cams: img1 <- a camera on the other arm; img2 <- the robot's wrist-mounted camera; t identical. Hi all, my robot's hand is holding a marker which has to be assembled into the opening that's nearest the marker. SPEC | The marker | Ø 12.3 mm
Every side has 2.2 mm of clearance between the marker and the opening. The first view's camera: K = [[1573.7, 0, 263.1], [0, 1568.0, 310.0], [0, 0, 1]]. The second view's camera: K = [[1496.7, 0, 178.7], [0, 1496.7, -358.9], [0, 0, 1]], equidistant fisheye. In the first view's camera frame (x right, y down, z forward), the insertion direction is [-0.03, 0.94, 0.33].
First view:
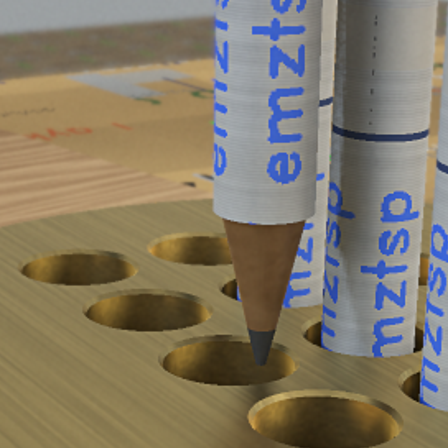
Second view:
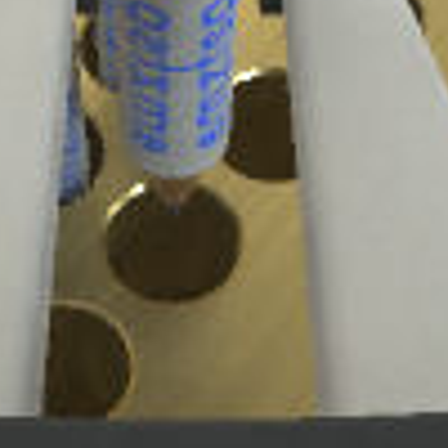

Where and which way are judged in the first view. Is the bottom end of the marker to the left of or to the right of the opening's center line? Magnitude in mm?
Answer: Right, 4 mm
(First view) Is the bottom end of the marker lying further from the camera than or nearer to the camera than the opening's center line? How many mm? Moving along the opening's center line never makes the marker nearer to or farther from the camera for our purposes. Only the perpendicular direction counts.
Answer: Nearer, 2 mm
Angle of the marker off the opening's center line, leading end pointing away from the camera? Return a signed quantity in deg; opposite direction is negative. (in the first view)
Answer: 0
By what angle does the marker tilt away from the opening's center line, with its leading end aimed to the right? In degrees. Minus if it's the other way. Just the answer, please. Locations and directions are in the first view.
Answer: 1
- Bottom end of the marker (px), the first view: [260, 363]
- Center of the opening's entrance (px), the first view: [229, 359]
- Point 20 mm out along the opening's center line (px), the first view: [233, 206]
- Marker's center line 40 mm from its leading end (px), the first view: [268, 44]
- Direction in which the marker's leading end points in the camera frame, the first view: [-0.02, 0.94, 0.33]
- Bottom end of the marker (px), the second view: [173, 210]
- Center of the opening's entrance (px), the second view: [172, 241]
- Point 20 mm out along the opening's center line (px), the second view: [171, 162]
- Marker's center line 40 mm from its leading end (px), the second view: [176, 32]
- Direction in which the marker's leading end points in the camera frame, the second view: [-0.01, 0.76, 0.65]
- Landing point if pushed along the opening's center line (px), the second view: [173, 210]
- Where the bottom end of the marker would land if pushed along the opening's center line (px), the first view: [260, 364]
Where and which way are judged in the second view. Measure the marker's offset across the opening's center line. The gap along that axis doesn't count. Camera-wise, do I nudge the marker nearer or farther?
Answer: nearer
